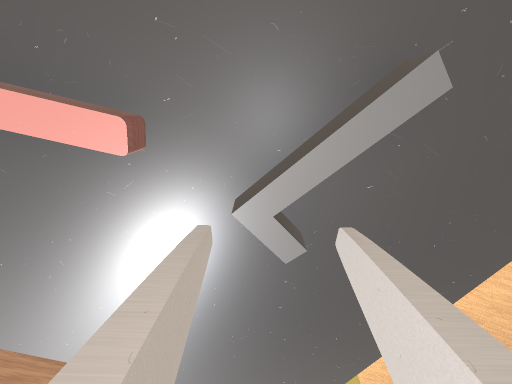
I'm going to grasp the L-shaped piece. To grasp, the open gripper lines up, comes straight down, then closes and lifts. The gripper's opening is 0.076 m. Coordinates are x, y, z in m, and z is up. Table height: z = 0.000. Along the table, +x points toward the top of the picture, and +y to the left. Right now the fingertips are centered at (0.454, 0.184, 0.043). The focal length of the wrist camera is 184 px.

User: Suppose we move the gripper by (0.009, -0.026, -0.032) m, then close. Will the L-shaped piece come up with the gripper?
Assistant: No.

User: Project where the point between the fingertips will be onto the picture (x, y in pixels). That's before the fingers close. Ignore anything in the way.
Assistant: (306, 197)

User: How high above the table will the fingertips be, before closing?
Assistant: 0.011 m

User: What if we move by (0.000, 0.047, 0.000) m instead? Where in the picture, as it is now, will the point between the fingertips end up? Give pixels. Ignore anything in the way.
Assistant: (197, 233)

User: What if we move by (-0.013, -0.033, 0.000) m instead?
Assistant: (324, 251)
